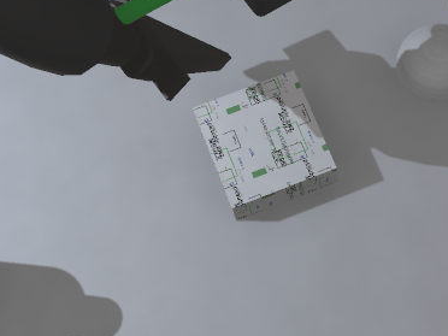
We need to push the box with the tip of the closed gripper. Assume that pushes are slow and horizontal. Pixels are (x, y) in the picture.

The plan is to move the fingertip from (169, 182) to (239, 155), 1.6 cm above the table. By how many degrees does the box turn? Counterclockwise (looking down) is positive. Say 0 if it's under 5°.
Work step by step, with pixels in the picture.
In the picture, it goes mostly right.
The center of mass is at (265, 144).
The push's line passes through the center of mass.
Pushing right, through the center of mass, slides it with almost no turn.
Answer: 0
